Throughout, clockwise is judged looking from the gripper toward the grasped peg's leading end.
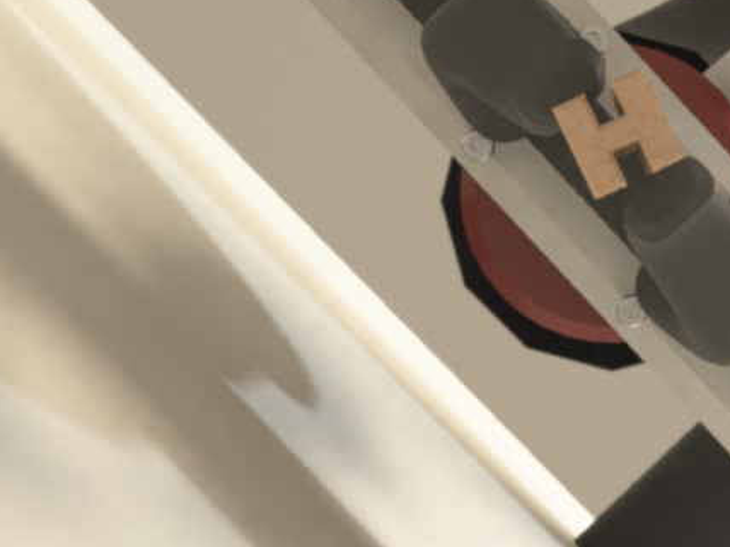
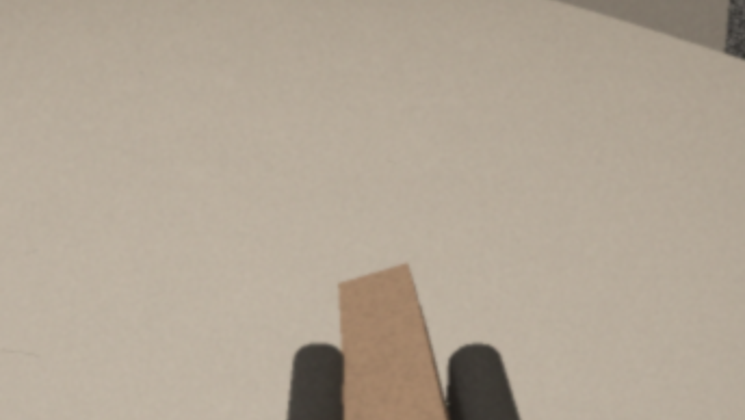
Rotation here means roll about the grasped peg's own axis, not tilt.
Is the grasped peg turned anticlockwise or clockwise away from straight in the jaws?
anticlockwise

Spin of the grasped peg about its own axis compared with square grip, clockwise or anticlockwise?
anticlockwise
